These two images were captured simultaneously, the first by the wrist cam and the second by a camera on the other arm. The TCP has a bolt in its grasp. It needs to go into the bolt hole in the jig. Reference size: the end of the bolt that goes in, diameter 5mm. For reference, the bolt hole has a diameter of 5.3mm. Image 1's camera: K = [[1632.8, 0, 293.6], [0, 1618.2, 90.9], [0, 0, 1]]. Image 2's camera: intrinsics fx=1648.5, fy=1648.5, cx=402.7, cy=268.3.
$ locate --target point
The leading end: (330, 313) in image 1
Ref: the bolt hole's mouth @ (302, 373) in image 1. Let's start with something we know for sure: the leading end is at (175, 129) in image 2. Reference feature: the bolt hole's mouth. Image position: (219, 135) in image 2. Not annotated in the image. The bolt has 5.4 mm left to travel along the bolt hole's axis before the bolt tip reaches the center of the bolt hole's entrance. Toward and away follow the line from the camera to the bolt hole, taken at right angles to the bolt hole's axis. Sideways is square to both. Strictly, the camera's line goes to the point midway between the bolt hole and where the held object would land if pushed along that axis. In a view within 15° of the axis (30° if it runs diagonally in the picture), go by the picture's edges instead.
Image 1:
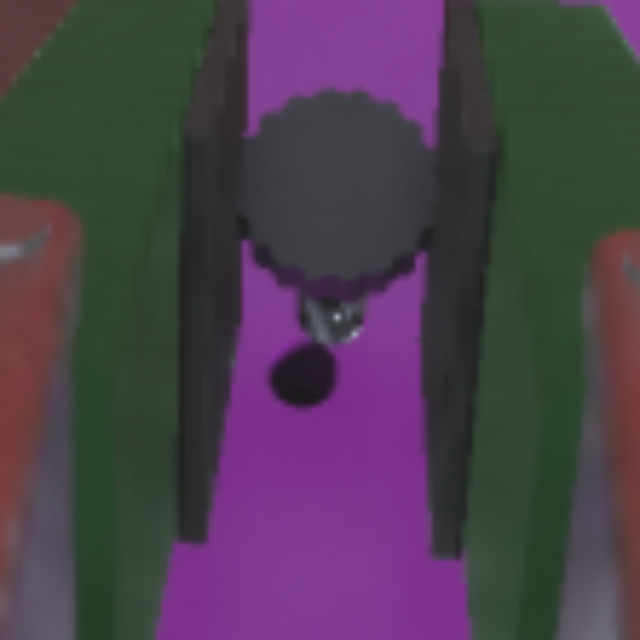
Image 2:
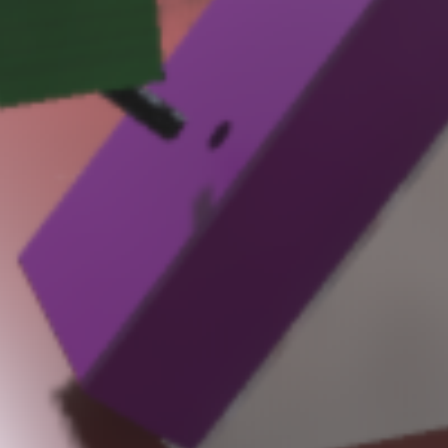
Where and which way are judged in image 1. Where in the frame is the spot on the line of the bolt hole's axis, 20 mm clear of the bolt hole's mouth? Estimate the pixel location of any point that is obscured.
(302, 289)
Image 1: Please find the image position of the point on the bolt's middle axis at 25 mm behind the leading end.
(337, 185)
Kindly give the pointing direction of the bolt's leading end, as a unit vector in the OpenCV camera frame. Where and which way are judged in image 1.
[0.01, 0.42, 0.91]
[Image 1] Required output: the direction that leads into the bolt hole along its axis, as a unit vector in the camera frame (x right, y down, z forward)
[0.01, 0.42, 0.91]
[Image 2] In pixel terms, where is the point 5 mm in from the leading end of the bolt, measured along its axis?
(149, 110)
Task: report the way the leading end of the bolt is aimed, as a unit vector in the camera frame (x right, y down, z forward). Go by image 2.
[0.70, 0.50, 0.51]
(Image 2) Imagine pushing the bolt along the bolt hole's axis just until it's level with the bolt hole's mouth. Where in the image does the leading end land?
(203, 148)
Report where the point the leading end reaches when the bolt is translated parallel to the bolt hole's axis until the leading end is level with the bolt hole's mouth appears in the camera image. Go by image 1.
(329, 334)
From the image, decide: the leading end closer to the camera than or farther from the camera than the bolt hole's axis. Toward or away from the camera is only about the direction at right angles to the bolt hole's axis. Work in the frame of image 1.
farther
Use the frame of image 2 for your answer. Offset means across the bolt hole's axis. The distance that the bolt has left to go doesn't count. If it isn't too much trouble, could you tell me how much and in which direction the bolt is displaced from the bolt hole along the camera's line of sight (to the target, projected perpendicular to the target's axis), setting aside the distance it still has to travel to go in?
1.9 mm away from the camera
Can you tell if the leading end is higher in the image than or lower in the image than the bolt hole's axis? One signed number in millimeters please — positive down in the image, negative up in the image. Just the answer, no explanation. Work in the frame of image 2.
3.0
